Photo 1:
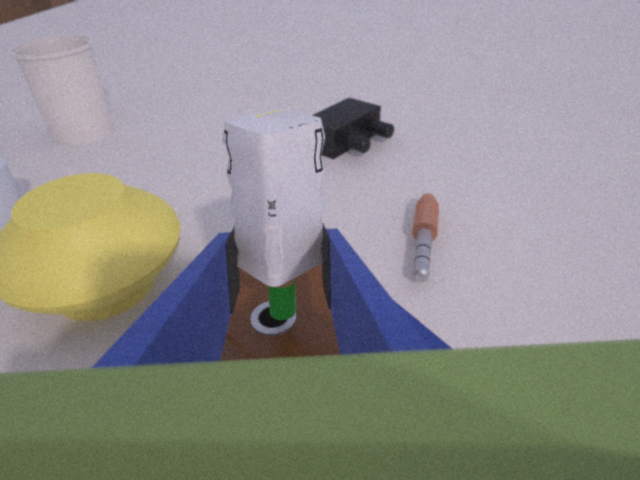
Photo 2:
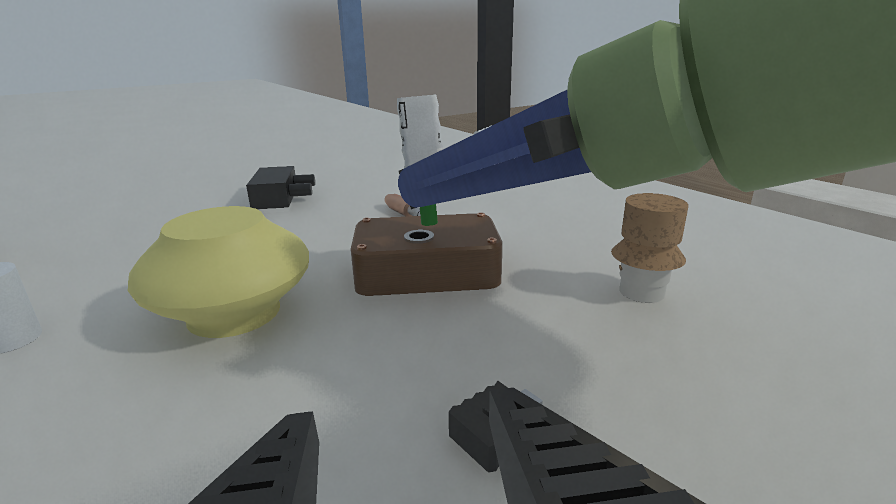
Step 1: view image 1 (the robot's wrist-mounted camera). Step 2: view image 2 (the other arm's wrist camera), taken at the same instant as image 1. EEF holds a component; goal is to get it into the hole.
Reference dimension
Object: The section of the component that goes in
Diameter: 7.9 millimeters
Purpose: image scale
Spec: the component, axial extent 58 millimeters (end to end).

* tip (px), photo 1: (283, 312)
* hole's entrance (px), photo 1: (273, 316)
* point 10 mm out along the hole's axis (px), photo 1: (270, 293)
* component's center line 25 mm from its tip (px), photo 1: (279, 239)
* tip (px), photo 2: (429, 223)
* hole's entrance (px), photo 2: (419, 235)
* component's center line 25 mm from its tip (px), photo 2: (424, 171)
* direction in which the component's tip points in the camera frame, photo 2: [0.09, 0.95, 0.30]
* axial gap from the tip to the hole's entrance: 5.6 mm
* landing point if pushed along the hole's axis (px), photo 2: (430, 234)
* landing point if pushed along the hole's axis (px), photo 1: (284, 324)

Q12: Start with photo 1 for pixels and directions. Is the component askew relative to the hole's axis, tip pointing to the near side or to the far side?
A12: near side

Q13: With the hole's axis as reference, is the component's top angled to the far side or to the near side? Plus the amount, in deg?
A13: 7° to the far side

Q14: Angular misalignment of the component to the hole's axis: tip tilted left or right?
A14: left

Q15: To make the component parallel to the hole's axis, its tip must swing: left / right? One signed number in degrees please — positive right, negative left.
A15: 3

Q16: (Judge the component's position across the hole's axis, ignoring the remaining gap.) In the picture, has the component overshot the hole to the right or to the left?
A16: It has overshot to the right.

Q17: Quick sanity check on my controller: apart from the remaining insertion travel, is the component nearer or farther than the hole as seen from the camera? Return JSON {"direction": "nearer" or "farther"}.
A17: {"direction": "nearer"}
